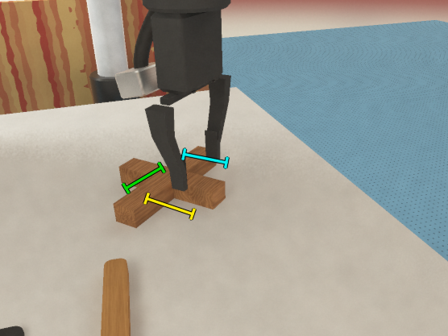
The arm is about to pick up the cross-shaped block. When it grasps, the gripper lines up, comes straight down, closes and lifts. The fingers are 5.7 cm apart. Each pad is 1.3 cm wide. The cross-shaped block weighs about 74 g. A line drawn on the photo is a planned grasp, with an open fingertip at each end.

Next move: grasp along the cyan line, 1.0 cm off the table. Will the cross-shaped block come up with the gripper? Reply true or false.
true
